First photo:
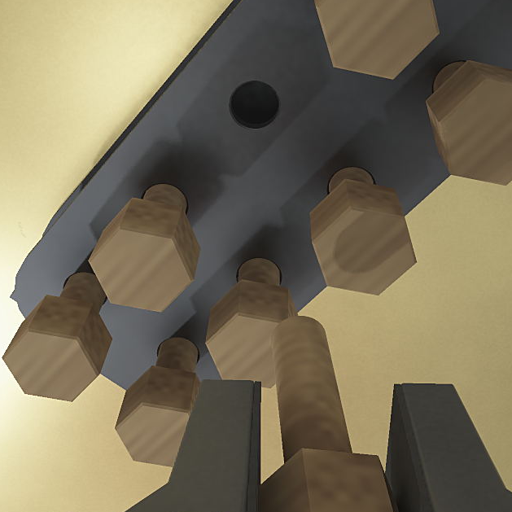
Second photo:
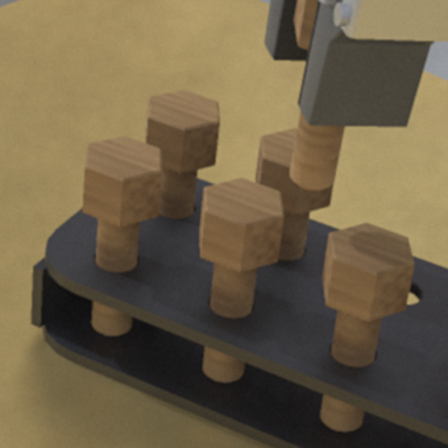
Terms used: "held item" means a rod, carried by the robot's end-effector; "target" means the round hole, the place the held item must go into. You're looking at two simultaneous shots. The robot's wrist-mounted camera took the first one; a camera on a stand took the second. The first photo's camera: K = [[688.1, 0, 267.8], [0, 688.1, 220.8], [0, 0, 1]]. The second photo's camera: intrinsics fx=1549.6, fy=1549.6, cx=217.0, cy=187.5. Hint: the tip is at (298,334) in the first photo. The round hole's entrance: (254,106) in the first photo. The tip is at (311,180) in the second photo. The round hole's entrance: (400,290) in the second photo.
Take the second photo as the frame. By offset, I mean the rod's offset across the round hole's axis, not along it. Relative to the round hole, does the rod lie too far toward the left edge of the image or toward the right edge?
It lies too far toward the left edge.
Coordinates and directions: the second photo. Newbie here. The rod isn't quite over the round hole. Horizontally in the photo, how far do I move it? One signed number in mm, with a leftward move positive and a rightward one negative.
-26.0 mm
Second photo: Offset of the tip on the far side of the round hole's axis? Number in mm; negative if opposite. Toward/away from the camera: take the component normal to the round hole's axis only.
-21.6
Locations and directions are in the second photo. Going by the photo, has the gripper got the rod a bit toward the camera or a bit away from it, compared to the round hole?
A bit toward the camera, 21.6 mm.
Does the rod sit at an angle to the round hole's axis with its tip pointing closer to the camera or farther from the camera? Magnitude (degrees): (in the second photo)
Farther, 4°
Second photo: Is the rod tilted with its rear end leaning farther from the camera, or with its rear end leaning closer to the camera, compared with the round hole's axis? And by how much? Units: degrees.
Closer, 4°
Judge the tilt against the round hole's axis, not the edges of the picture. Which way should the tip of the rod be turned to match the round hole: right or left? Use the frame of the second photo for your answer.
Right
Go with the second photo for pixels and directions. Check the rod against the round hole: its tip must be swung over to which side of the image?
Right
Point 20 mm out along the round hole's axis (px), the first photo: (251,137)
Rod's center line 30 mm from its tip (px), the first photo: (317,451)
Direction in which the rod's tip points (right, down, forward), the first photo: [-0.06, -0.46, 0.89]
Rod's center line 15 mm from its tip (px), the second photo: (321,127)
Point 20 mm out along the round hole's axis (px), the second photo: (413,226)
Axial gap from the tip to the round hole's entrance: 41.2 mm
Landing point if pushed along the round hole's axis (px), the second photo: (290,321)
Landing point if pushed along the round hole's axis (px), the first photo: (295,233)
